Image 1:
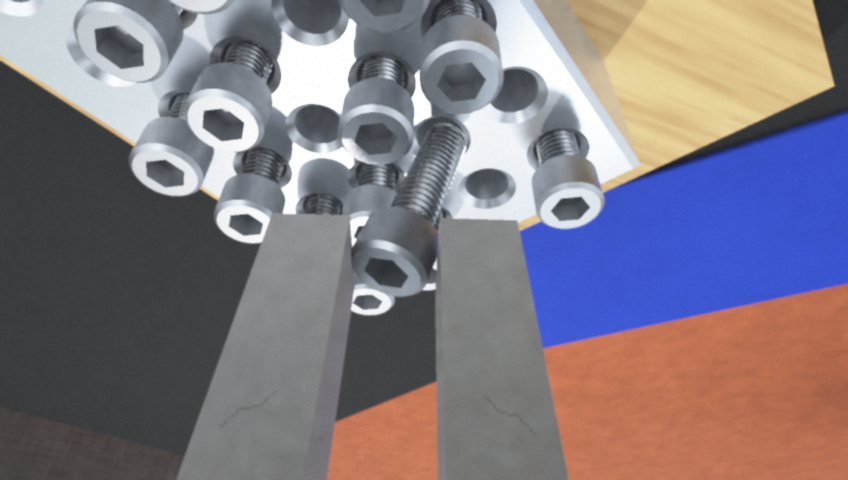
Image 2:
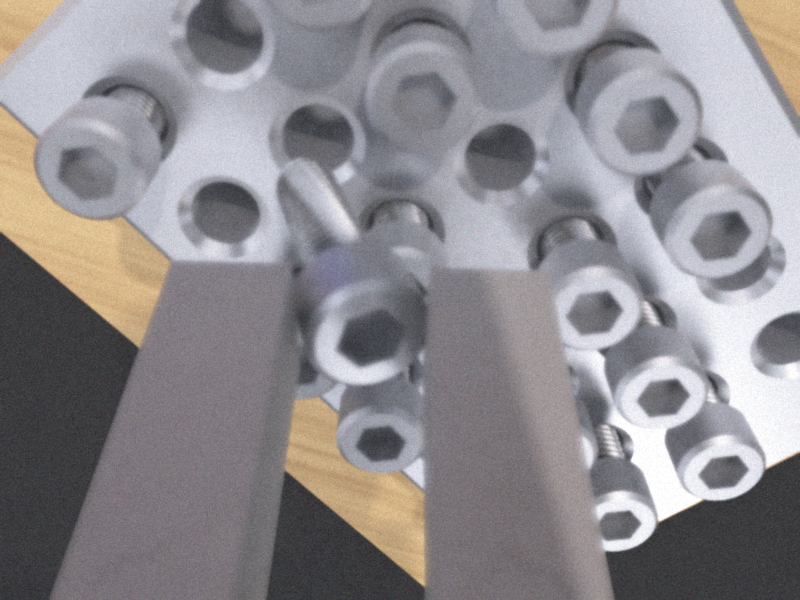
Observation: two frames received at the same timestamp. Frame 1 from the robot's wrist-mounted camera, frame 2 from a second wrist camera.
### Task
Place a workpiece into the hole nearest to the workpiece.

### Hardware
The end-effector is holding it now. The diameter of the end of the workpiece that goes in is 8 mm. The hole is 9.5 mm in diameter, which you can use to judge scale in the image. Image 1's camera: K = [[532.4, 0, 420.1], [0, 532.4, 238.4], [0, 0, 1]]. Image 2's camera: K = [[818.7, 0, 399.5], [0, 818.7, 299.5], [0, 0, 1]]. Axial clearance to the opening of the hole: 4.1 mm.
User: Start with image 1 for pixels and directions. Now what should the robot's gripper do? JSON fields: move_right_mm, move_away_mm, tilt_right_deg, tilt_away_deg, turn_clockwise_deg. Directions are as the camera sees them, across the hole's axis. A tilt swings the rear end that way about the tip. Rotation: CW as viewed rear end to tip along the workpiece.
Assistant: {"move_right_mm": -1.5, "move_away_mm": 3.8, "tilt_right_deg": 16, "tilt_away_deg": 3, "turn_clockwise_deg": 0}
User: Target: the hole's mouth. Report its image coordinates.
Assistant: (439, 141)
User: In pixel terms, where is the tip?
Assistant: (447, 139)
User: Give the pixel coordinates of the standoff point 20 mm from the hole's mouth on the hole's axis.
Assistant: (439, 215)
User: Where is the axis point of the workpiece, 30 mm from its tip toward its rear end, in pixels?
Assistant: (394, 254)
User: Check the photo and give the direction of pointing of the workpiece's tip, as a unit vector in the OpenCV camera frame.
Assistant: [0.30, -0.71, 0.64]
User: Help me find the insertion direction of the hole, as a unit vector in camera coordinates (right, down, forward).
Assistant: [0.02, -0.77, 0.64]
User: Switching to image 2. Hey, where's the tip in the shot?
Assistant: (305, 184)
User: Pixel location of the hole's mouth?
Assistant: (317, 143)
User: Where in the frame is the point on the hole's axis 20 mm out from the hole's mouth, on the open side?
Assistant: (300, 211)
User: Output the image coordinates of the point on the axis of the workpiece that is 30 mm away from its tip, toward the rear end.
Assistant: (361, 316)
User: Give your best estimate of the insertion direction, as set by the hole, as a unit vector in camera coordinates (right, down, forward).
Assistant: [0.00, -0.53, 0.85]
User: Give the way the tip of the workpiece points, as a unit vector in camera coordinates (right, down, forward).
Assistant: [-0.28, -0.54, 0.79]
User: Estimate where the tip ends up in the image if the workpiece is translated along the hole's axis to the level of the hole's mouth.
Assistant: (308, 171)
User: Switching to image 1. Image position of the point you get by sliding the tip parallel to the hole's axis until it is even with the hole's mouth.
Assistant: (447, 125)
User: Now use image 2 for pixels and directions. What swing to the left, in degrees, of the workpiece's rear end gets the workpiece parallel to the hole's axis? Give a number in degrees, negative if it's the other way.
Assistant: 16
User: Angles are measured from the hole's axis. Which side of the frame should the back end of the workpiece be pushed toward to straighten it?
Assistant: Left
